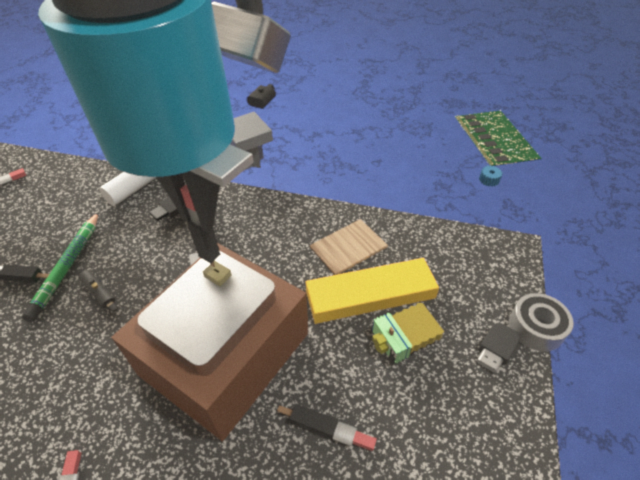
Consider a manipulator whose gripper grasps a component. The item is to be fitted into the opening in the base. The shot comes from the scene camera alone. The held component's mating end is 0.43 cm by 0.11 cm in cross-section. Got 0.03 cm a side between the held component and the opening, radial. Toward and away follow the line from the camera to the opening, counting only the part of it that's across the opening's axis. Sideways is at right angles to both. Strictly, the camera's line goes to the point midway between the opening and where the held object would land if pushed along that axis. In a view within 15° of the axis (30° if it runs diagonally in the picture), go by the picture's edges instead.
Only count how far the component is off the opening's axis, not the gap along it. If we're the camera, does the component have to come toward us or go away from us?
toward us
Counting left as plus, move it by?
-1.3 mm
